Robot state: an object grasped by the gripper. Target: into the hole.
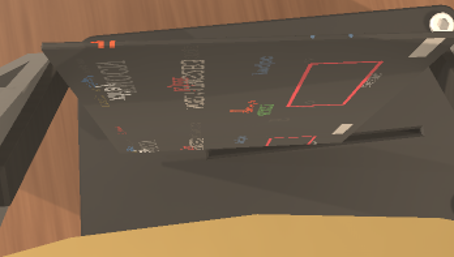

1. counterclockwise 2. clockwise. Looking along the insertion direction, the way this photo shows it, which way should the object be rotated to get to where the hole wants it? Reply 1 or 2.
1
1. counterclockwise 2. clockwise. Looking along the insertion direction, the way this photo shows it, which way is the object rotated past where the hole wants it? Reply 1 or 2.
2
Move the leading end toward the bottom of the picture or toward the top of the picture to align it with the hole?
up
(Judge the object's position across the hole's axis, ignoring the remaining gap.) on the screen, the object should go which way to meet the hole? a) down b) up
b
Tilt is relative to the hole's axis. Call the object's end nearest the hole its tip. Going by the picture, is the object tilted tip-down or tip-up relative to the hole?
tip-down
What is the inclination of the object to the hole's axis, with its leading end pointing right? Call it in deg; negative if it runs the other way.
-2
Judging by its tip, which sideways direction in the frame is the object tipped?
Left
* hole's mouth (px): (316, 142)
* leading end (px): (232, 146)
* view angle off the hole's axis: 7°
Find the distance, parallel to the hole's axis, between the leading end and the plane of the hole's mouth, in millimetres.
Unclear from nearly end-on: roughly 0 to 8 mm. A look from the side would settle it.
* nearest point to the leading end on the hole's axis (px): (318, 143)
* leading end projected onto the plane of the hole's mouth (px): (232, 145)
